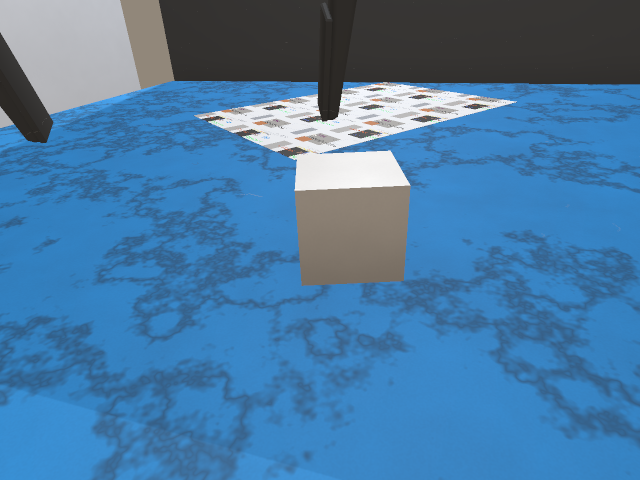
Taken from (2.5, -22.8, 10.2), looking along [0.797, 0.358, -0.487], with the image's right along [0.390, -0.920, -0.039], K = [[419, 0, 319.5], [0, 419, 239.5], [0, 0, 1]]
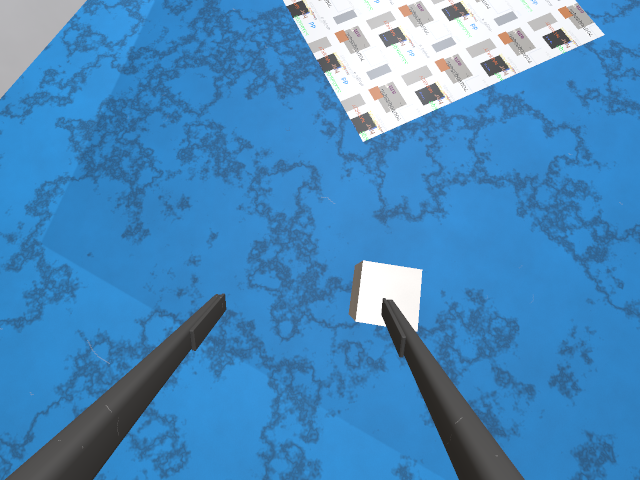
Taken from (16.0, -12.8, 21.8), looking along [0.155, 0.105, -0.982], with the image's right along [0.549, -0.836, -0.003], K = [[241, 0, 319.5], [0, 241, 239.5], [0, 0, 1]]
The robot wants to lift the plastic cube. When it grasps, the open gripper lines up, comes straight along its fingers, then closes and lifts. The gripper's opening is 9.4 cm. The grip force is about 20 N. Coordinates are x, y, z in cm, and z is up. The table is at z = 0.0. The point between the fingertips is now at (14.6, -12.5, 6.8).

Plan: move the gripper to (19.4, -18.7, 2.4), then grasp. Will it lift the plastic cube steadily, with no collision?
Yes.

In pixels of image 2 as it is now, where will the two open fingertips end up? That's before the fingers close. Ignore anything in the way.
(347, 290) and (467, 294)

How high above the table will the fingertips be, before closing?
2.4 cm

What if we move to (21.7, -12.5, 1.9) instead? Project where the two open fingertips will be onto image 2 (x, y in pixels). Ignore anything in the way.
(299, 225) and (410, 228)

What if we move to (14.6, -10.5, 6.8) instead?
(200, 283) and (354, 287)

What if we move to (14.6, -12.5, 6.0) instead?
(230, 300) and (378, 305)

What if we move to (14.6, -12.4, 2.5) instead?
(246, 297) and (367, 301)

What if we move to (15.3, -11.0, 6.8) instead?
(213, 278) and (365, 282)

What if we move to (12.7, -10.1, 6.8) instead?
(175, 306) and (330, 311)

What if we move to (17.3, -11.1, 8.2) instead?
(225, 247) and (391, 252)
